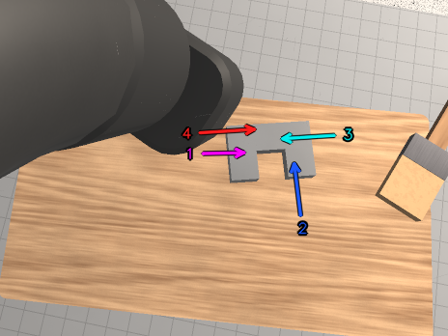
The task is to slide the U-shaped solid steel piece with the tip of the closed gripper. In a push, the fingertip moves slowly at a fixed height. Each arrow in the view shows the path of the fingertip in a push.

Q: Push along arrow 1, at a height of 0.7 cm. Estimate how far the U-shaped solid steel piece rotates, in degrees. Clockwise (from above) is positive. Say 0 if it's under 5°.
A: 0
